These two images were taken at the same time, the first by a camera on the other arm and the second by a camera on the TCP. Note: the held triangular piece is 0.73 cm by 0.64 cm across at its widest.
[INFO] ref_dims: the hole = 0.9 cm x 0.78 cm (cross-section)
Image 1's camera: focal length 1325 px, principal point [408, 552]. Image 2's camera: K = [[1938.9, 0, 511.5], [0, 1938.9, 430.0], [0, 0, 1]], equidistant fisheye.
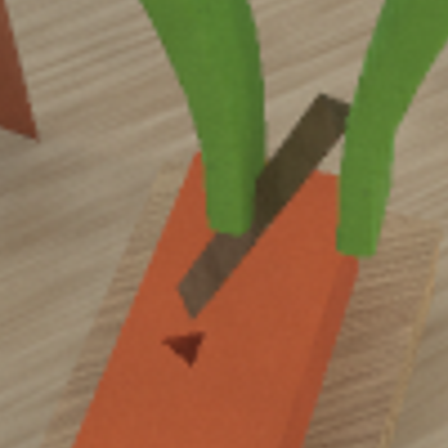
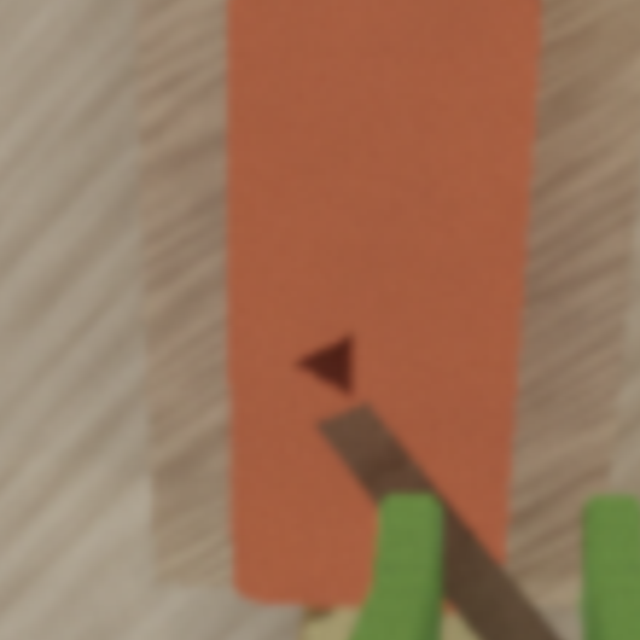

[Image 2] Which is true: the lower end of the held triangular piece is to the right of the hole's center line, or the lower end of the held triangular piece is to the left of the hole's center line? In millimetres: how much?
3 mm right

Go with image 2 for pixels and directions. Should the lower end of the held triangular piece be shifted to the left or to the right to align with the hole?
Left

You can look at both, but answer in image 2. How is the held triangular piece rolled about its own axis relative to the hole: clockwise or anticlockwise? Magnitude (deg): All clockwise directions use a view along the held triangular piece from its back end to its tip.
17 degrees clockwise

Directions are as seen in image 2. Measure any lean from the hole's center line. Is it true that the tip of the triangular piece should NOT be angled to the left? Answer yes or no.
yes

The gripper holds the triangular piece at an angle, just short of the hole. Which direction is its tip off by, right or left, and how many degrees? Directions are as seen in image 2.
Left, 26 degrees
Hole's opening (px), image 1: [186, 345]
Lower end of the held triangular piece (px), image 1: [193, 302]
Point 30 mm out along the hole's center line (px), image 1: [172, 245]
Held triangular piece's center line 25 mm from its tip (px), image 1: [244, 236]
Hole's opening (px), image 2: [331, 366]
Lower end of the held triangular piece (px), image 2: [343, 426]
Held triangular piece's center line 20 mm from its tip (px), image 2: [408, 509]
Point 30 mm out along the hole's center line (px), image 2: [309, 488]
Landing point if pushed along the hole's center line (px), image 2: [352, 368]
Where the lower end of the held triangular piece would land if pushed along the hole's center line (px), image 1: [199, 349]

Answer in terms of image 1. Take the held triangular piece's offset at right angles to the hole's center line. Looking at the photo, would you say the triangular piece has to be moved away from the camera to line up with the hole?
Yes

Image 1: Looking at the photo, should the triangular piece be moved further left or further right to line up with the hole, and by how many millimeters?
Further left, 3 mm
